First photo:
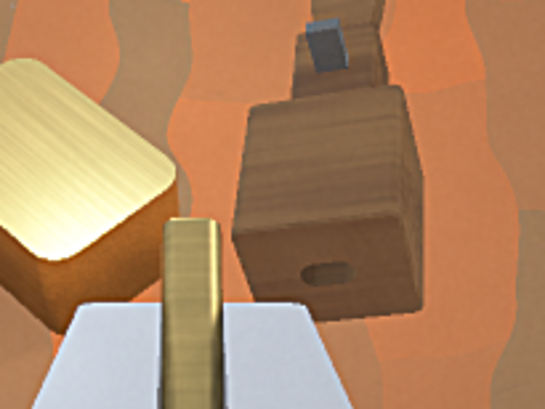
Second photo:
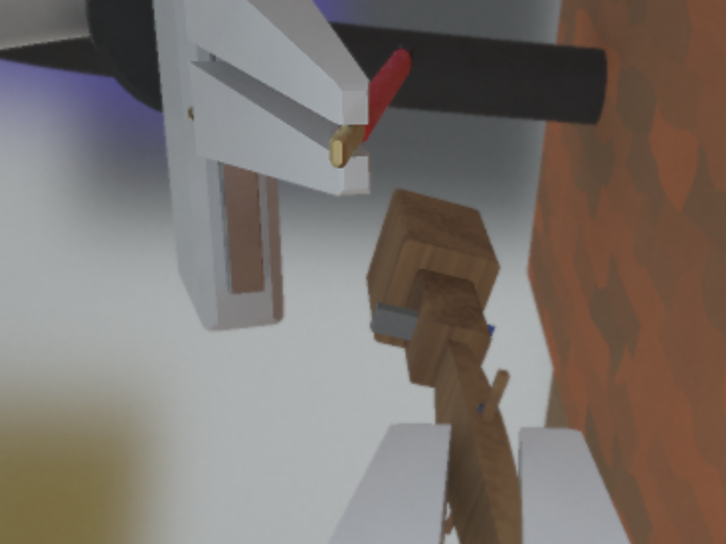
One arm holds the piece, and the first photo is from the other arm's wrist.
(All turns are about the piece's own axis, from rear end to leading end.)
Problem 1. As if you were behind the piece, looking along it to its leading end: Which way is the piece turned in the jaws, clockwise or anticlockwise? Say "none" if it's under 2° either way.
Clockwise
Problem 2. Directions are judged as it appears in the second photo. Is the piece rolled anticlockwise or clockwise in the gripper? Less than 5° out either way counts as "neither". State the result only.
Clockwise
